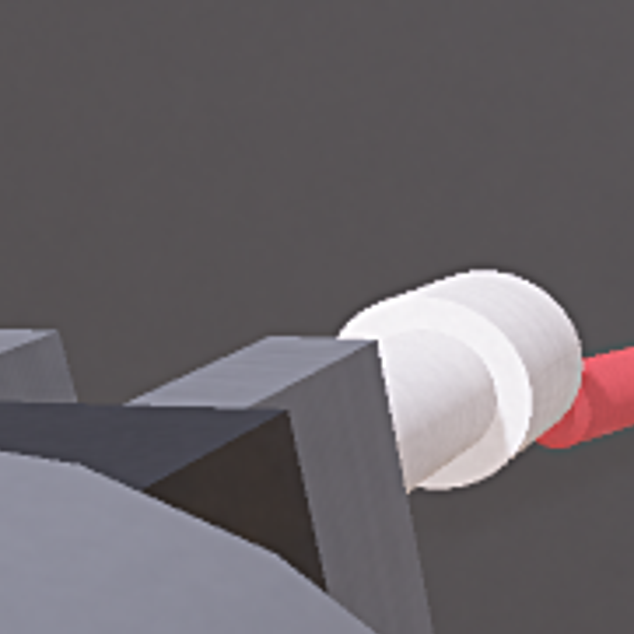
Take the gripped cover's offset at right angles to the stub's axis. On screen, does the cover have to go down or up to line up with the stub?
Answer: Down
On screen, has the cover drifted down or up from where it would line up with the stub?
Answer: Up
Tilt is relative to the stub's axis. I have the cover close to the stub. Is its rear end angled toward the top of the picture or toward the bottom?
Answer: Bottom
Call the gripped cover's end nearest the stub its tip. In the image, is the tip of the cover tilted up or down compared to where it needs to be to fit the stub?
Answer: up
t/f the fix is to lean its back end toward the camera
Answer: false
